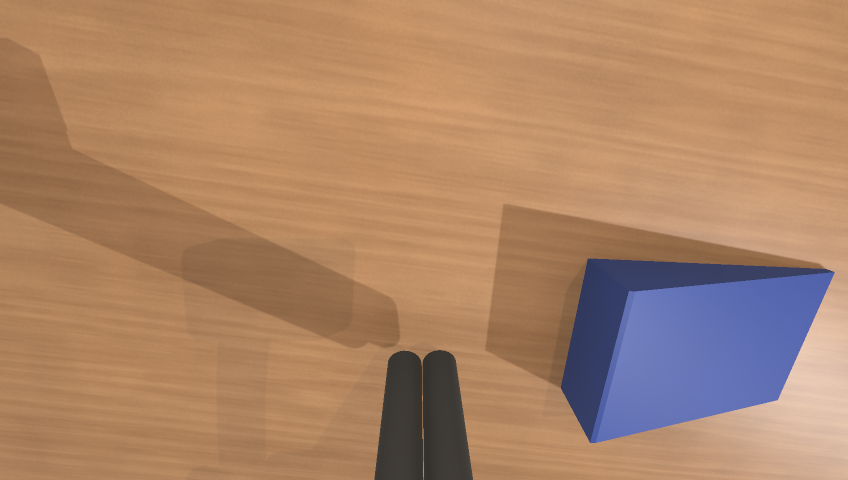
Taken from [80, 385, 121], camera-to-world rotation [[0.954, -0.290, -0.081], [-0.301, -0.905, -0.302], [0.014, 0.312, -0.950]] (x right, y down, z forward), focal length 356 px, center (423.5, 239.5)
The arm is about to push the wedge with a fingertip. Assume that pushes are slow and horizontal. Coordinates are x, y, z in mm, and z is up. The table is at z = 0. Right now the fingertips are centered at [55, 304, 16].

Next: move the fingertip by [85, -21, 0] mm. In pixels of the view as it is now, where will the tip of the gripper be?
[669, 358]

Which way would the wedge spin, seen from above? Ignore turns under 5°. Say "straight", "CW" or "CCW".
straight
